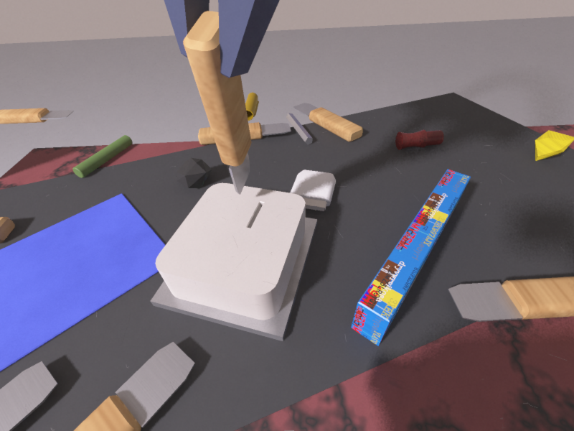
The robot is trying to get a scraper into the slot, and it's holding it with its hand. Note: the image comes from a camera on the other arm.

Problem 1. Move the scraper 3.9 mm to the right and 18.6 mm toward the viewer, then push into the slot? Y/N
No. Tilt the scraper's top 19° away from the viewer, pivoting on its tip. Then make that move, and guide it straight in.
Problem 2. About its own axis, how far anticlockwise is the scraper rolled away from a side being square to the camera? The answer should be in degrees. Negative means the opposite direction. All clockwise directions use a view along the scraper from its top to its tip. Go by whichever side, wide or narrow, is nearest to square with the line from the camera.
-31
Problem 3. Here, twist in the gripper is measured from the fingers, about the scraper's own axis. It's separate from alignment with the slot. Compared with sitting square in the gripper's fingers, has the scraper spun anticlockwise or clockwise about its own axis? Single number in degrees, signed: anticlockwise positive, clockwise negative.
22
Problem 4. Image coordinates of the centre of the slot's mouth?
(255, 214)
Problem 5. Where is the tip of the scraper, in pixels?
(244, 183)
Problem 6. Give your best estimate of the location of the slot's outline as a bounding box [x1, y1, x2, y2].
[247, 201, 263, 227]
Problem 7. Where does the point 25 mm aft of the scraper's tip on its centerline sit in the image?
(239, 160)
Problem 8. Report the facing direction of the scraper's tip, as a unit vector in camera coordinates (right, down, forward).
[0.00, 0.45, 0.89]
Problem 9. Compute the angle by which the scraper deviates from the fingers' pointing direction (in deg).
21
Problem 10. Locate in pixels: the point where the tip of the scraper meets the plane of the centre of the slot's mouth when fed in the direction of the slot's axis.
(246, 197)
